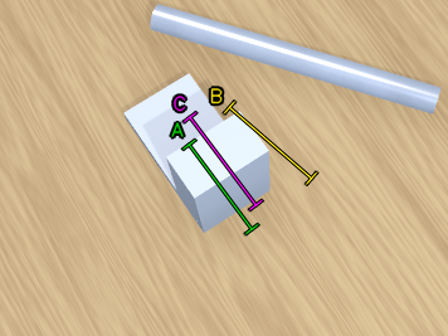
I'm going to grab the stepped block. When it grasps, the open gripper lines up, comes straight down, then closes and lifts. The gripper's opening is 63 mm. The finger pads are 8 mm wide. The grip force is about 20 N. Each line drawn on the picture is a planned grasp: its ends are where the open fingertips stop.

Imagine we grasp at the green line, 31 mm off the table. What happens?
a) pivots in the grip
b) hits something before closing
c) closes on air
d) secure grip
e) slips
d
